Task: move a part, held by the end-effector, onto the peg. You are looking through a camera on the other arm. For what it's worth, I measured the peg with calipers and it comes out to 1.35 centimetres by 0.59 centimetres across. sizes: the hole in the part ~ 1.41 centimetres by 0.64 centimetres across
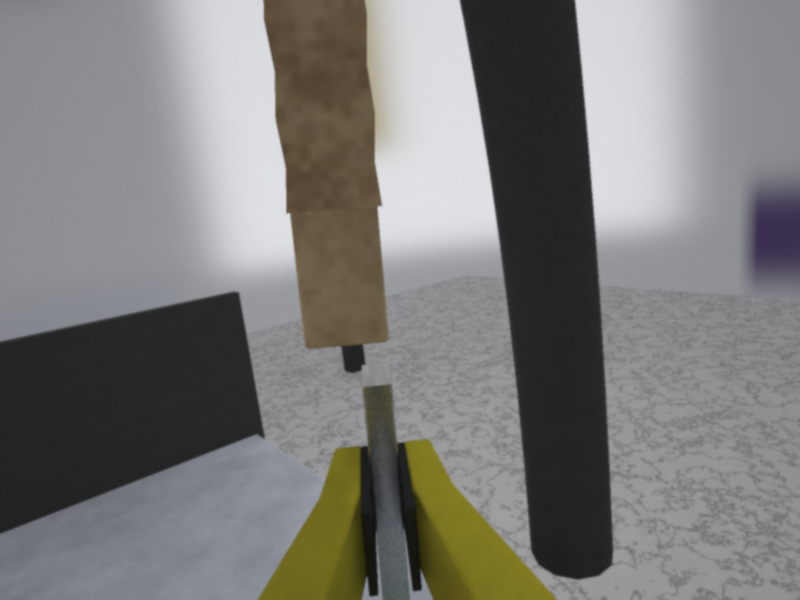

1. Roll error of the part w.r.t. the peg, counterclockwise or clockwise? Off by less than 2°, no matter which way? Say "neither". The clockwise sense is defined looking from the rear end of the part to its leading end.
neither
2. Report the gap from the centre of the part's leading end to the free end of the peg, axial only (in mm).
11 mm
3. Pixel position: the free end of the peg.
(376, 374)
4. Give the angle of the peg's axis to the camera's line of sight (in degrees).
71°
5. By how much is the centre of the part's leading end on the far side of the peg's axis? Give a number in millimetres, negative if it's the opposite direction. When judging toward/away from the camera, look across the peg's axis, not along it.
-5
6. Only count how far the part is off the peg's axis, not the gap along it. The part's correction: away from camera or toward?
Away from the camera.
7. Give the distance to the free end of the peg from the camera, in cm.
11.2 cm
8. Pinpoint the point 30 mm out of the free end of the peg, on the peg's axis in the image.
(363, 226)
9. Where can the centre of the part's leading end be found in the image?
(349, 330)
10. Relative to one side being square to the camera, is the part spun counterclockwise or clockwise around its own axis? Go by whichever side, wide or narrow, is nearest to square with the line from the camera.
clockwise
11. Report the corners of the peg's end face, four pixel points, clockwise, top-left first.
(361, 365), (388, 362), (392, 384), (362, 387)
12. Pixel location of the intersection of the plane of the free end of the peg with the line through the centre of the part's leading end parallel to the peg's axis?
(354, 384)
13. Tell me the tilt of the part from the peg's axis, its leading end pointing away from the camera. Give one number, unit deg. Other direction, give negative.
0
